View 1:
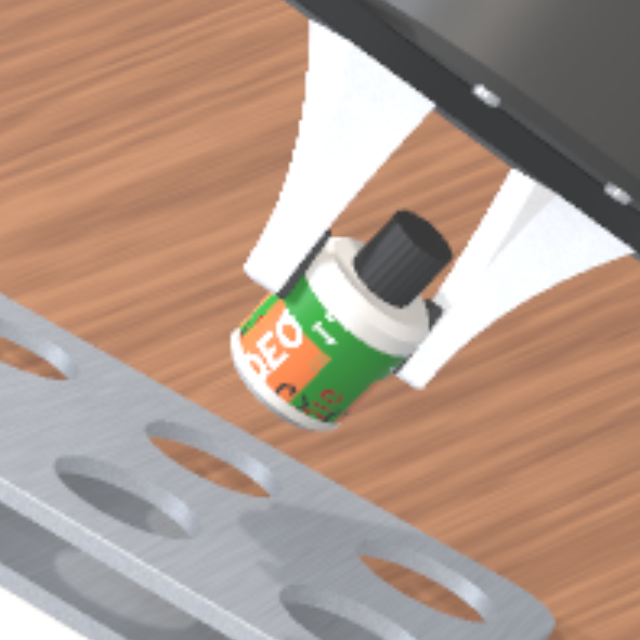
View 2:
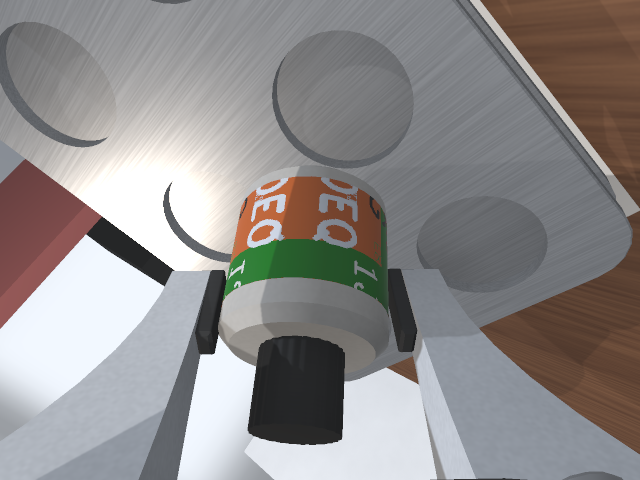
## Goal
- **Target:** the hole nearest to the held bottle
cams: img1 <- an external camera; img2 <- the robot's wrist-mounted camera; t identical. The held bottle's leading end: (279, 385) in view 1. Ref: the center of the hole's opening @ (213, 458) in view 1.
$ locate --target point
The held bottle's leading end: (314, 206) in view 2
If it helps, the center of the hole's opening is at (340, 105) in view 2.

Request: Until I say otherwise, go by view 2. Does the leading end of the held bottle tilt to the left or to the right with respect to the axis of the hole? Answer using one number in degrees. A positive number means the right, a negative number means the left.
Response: -12.9
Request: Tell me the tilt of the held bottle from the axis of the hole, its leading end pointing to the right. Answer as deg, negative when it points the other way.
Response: -12.9
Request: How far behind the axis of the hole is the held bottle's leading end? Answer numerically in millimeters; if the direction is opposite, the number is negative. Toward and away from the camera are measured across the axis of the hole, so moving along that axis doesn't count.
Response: 10.6
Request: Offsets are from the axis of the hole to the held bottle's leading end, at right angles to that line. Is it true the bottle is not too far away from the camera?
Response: No
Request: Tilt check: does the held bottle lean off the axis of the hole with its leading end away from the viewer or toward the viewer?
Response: toward
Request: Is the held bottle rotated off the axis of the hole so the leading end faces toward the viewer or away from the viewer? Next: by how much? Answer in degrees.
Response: toward, 13.7°
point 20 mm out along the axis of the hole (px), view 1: (259, 369)
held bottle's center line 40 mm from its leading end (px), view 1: (423, 237)
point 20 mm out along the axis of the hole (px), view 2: (321, 151)
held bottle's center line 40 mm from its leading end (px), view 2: (295, 432)
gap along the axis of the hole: 21.4 mm
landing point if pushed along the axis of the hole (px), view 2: (335, 152)
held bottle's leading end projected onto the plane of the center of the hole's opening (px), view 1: (229, 482)
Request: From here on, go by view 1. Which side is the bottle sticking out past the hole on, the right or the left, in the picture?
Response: right
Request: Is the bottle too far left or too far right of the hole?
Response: right
